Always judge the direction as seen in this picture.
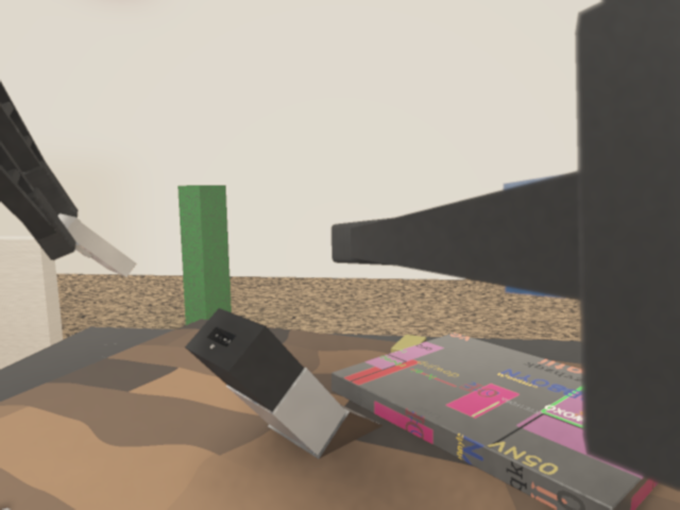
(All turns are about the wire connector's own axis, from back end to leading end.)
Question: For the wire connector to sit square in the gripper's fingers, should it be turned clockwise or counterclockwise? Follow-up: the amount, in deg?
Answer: Clockwise, 27.7°
